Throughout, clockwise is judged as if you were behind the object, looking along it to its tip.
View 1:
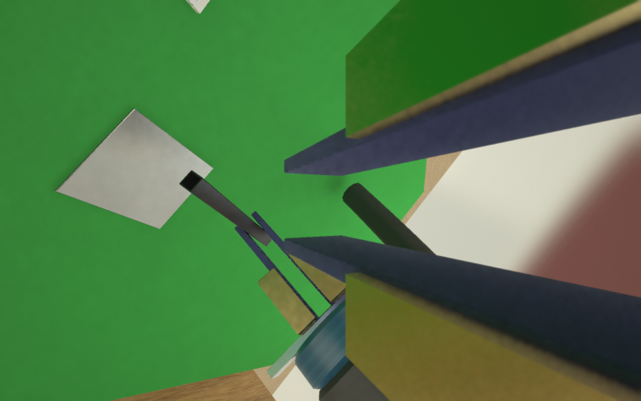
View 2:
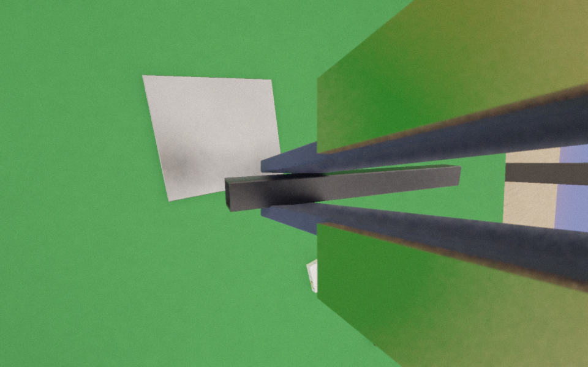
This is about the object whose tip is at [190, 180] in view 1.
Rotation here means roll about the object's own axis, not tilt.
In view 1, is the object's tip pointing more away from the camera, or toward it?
Toward
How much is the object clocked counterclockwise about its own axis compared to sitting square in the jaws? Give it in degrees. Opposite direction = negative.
-11
